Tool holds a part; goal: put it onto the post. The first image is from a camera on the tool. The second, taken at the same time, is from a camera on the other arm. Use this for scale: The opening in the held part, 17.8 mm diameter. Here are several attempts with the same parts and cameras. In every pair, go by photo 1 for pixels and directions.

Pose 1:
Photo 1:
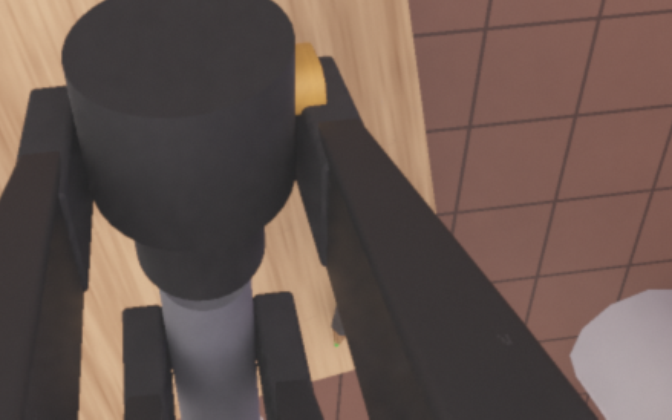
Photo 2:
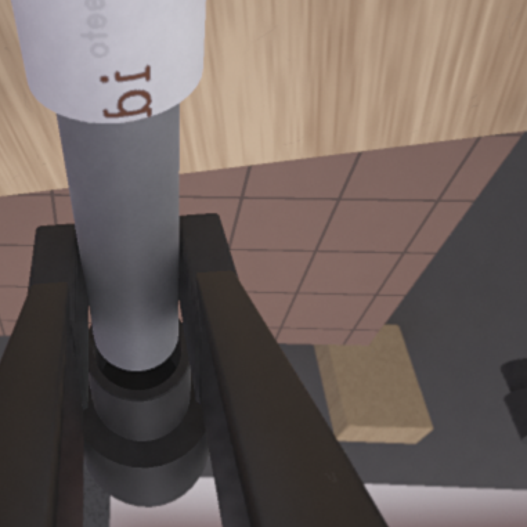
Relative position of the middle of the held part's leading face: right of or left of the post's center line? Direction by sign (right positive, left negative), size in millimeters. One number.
0.0
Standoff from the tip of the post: 6.4 mm

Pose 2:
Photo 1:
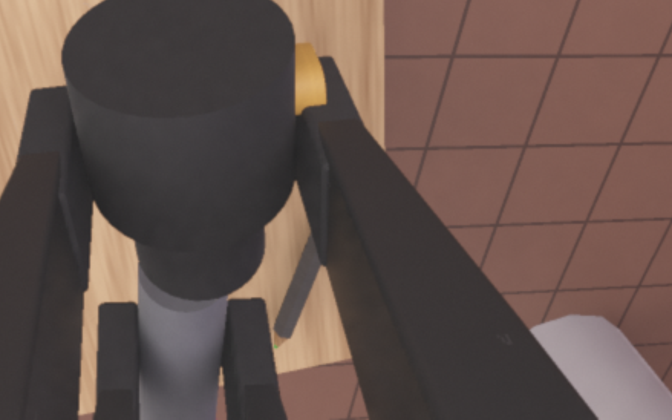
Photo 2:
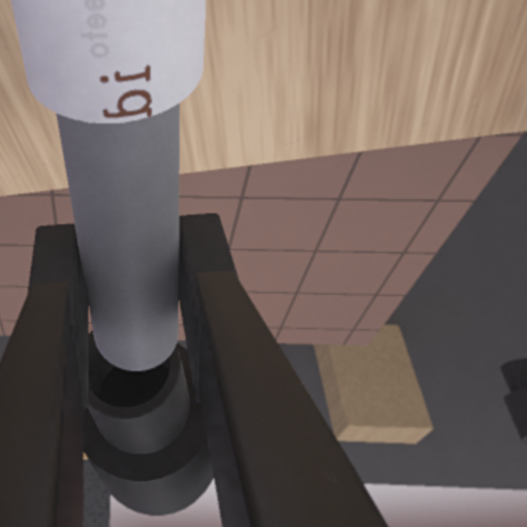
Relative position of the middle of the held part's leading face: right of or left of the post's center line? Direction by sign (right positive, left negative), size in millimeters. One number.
2.6
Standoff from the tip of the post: 9.3 mm
